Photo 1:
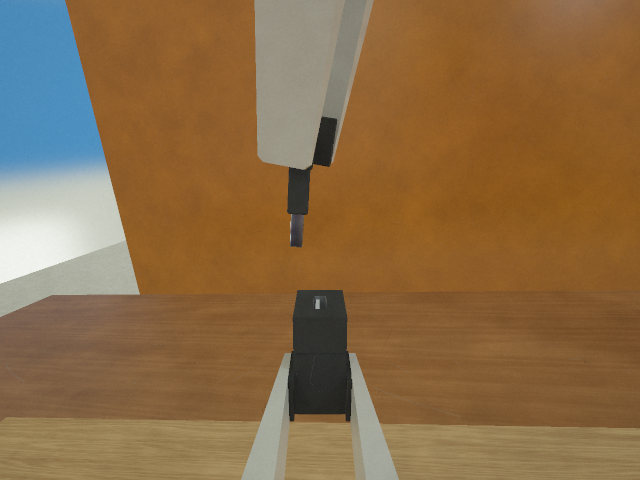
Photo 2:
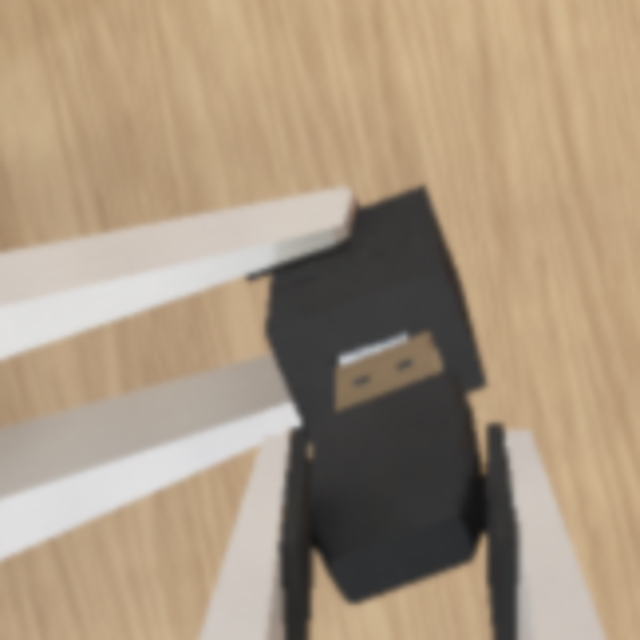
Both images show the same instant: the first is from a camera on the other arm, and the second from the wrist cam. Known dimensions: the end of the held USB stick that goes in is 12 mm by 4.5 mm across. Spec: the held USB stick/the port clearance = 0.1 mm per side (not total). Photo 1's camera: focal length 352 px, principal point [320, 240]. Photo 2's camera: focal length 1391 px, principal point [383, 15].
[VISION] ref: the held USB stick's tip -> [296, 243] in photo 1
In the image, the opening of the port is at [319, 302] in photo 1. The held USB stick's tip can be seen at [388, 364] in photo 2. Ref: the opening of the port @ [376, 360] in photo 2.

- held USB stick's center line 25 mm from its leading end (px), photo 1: [299, 173]
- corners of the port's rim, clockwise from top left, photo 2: [328, 360], [413, 329], [425, 360], [340, 390]
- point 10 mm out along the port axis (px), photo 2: [379, 393]
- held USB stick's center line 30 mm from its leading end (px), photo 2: [399, 516]
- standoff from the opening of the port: 21.5 mm
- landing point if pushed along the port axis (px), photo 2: [381, 295]
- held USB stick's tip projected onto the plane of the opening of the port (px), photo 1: [297, 298]
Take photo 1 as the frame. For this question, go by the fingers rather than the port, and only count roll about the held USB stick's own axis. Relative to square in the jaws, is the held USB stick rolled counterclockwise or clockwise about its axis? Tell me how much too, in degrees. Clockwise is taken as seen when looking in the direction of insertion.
counterclockwise, 21°
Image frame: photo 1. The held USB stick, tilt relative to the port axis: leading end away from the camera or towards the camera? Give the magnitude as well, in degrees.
away, 2°
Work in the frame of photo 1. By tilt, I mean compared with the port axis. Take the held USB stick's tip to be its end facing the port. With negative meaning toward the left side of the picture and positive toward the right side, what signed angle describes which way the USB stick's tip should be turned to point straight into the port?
+3°
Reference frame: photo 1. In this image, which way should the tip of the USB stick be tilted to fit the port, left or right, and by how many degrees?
Right, 3 degrees
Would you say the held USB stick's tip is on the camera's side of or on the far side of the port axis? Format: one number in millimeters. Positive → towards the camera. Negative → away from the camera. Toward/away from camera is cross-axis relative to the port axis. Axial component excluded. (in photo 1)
-4.1
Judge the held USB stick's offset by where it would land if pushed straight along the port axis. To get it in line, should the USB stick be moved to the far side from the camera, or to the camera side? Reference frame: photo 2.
To the far side from the camera, 9.2 mm.
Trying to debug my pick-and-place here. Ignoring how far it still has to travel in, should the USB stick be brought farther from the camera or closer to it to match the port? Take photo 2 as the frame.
Farther
